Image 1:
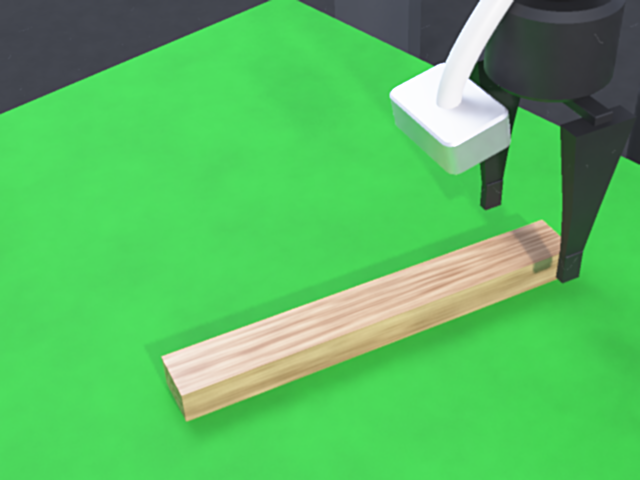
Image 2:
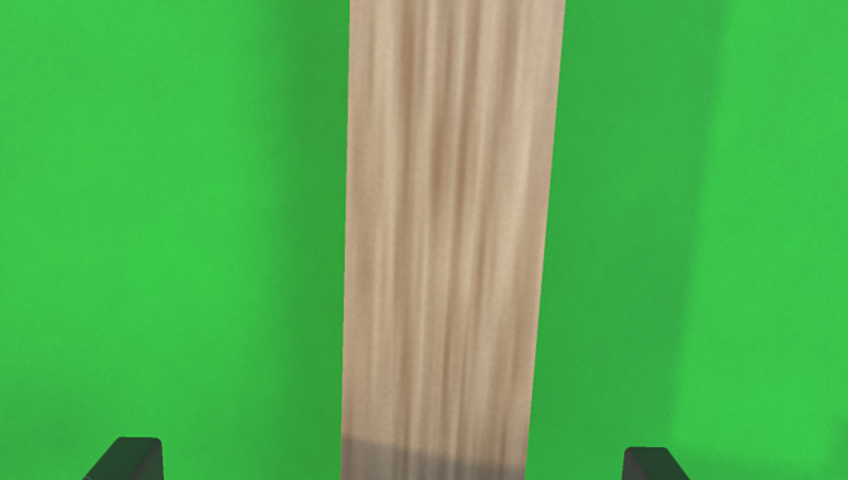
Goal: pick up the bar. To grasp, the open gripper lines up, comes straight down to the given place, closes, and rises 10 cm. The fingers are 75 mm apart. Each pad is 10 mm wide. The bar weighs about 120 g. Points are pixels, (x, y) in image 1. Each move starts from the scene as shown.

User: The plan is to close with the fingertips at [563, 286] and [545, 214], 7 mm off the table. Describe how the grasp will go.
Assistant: It slips out as the fingers close.

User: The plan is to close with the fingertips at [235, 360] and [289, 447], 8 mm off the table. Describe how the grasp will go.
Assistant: A finger hits the bar on the way in.

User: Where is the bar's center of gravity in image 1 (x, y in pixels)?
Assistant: [377, 312]
